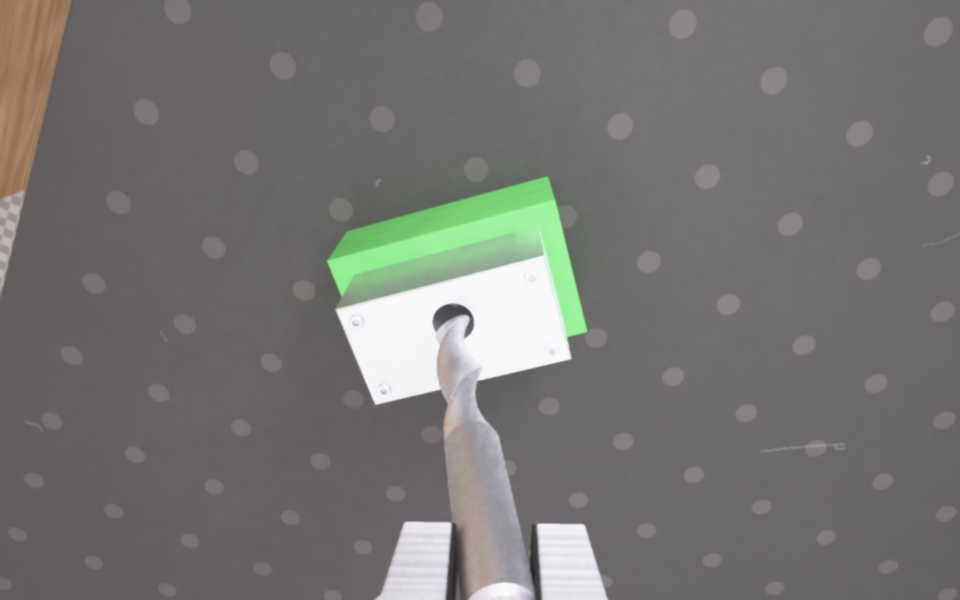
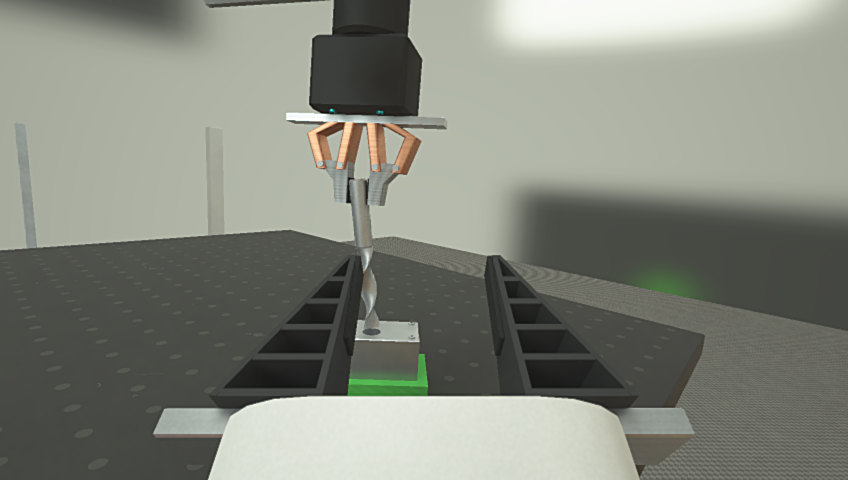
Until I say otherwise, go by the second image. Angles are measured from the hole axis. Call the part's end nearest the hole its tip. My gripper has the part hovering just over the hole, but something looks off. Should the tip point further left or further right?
Further left.

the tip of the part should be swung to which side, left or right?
left

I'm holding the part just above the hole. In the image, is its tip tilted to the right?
Yes

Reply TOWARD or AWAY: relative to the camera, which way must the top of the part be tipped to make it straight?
TOWARD

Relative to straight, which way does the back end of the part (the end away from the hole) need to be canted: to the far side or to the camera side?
Camera side
